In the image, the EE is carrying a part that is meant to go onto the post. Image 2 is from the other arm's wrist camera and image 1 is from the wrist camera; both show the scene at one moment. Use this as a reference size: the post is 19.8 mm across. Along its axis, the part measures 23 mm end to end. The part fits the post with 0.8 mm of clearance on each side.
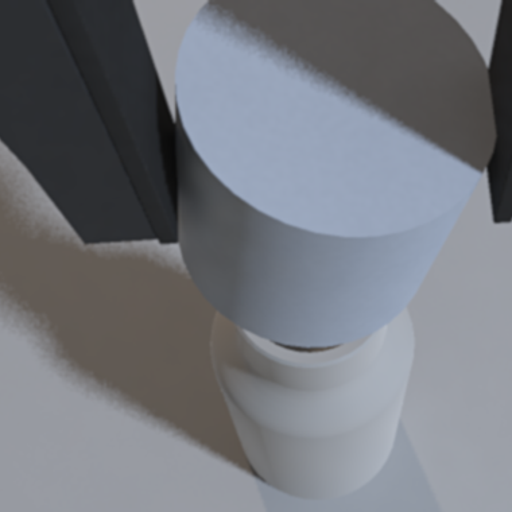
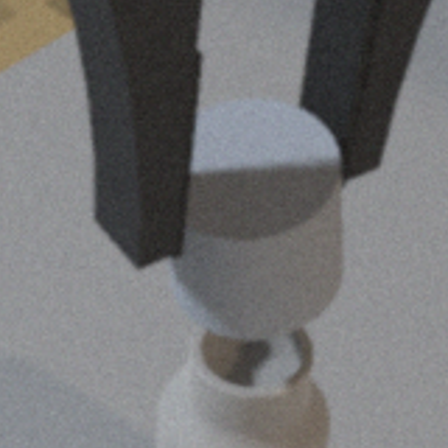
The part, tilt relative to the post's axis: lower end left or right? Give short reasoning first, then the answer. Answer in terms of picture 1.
Lower end at (305, 230)
20 mm back along its center line: (335, 114)
If it were straight, that would be at (298, 114)
The difference has a component of 37.7 px right
At about 11.97 px/mm, that's 37.7 / 11.97 = 3.1 mm
Its rear end leans asin(3.1 / 20) = 9° that way, so its lower end points left
Answer: Left
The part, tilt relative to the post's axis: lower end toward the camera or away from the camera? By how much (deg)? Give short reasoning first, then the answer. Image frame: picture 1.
Lower end at (305, 230)
20 mm back along its center line: (335, 114)
If it were straight, that would be at (298, 114)
The difference has a component of 0.5 px away from the camera
At about 10.25 px/mm, that's 0.5 / 10.25 = 0.0 mm
Its rear end leans asin(0.0 / 20) = 0° that way
Answer: 0°
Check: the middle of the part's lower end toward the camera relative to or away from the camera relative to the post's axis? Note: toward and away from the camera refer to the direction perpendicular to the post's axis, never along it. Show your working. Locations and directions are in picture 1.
Picture 1: lower end at (305, 230), post at (309, 290)
Picture 2: lower end at (256, 271), post at (251, 349)
Let g be the gap along the axis, d the offset away from picture 1's camera, and s the offset to the right in picture 1
s ≈ 0.0 mm
In picture 1 it looks 6.2 mm out along the axis: 0.42 g + 0.91 d = 6.2
In picture 2 it looks 11.7 mm out along the axis: 0.68 g - 0.57 d - 0.47 s = 11.7
Solving: g = 16.5 mm, d = -0.8 mm
Answer: Toward
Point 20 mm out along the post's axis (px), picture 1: (304, 206)
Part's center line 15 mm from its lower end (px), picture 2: (250, 205)
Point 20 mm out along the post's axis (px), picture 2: (261, 258)
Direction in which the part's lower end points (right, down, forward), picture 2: [0.10, 0.49, 0.87]
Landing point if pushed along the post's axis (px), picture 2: (248, 345)
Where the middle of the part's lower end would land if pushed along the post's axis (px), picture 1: (309, 296)
